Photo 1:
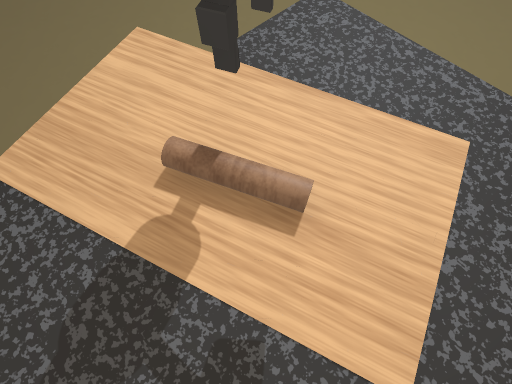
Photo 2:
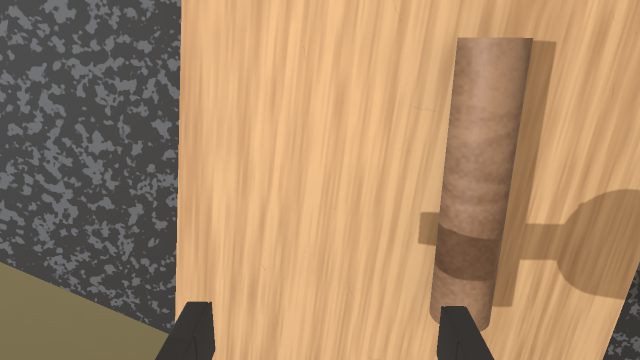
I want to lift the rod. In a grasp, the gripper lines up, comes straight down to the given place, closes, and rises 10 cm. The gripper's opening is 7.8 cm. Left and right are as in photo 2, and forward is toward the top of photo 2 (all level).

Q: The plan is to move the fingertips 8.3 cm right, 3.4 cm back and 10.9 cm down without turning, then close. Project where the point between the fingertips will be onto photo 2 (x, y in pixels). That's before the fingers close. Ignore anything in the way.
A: [462, 265]

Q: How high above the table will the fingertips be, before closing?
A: 1.2 cm

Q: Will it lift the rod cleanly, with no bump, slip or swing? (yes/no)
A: yes
